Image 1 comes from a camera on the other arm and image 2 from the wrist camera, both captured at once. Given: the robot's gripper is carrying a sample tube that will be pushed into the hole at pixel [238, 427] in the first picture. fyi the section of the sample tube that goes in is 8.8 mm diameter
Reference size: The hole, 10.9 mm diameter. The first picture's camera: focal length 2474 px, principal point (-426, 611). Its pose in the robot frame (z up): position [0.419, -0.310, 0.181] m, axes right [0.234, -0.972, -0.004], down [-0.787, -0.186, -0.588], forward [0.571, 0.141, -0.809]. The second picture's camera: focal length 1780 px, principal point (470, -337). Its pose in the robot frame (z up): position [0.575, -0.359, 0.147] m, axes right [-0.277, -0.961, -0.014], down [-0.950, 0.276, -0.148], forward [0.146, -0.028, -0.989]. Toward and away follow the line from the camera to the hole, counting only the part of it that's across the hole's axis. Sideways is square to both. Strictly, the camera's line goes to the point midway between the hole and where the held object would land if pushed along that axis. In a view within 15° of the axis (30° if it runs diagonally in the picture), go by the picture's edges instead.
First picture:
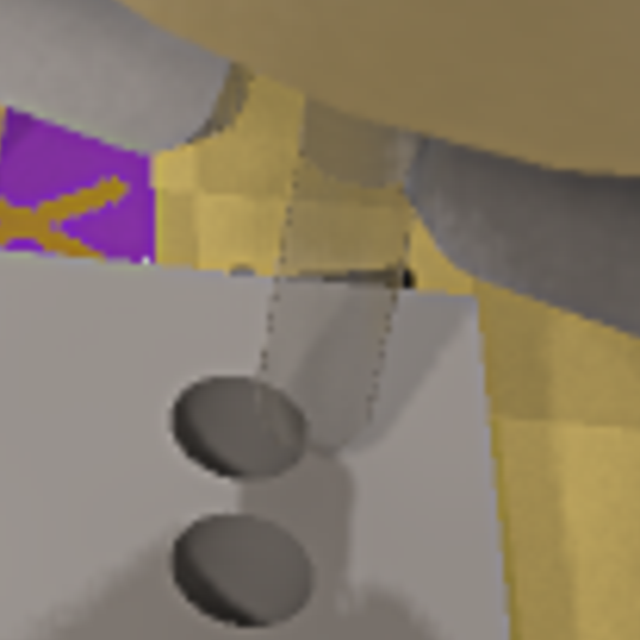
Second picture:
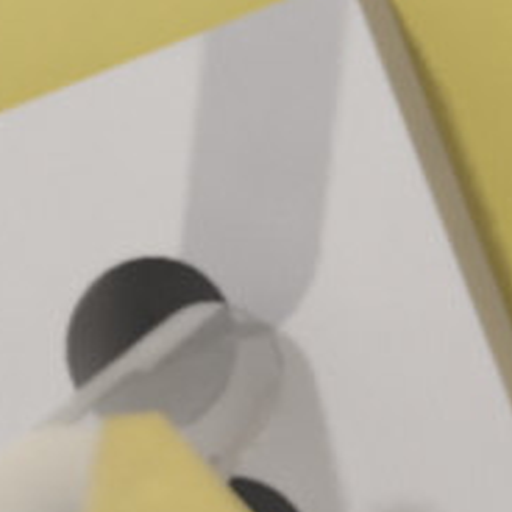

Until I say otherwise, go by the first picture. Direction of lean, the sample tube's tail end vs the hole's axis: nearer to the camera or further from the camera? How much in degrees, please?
0 degrees

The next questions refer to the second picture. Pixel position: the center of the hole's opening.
(151, 345)

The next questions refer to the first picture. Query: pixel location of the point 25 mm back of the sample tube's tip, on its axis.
(359, 167)

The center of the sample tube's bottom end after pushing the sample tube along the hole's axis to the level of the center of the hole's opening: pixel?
(295, 455)

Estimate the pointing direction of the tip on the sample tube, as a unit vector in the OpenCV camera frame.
[0.10, 0.62, 0.78]

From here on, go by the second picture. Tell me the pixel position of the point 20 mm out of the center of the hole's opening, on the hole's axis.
(78, 433)

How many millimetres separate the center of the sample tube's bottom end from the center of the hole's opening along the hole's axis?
5.1 mm

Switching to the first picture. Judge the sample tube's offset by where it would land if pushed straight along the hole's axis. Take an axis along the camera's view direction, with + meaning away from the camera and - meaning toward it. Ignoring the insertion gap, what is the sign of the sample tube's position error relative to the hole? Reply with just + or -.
-

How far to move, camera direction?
1.1 mm away from the camera.

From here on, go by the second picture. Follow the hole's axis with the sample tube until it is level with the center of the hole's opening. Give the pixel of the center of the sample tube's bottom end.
(229, 354)

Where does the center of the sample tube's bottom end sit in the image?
(216, 375)

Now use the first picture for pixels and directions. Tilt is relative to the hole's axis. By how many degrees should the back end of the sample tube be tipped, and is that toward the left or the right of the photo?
6°, toward the right.

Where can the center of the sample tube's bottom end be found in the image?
(310, 413)

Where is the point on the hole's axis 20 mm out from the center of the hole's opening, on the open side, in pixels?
(296, 249)

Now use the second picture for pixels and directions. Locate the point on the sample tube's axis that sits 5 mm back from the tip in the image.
(194, 397)
